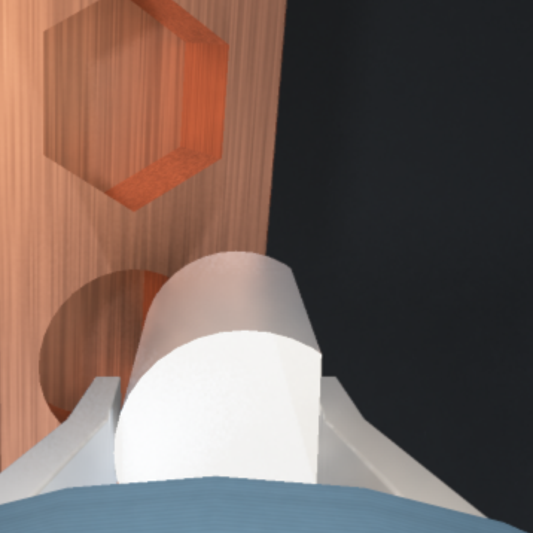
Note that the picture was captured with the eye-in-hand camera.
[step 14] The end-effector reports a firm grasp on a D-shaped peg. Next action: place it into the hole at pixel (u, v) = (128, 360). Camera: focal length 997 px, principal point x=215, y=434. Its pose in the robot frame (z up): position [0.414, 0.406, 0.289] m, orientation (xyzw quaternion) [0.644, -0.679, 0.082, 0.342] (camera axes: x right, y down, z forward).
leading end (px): x=235, y=344
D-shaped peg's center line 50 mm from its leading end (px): x=241, y=420
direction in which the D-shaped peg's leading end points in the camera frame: [0.00, -0.35, 0.94]
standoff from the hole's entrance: 15.2 mm
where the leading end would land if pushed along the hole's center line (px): x=207, y=326
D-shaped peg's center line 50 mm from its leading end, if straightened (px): x=355, y=420

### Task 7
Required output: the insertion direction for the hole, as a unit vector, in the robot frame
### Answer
[0.00, -0.17, -0.98]

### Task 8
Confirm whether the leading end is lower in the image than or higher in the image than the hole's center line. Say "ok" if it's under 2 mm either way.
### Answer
higher

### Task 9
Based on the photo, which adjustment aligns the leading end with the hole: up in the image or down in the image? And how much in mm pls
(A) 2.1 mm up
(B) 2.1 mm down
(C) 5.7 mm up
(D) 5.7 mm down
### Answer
D

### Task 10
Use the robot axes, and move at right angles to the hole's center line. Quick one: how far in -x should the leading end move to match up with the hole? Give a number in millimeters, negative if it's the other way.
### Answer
7.1

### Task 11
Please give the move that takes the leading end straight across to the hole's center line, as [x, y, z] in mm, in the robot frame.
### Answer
[-7.1, 19.3, -3.4]

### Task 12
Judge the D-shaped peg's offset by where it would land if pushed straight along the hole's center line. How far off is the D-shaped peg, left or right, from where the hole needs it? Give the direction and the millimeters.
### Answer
20.0 mm right

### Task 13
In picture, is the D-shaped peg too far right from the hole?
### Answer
Yes

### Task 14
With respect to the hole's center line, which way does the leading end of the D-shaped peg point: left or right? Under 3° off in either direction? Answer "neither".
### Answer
right

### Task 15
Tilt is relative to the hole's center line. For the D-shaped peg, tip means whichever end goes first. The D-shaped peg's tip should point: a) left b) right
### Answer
a
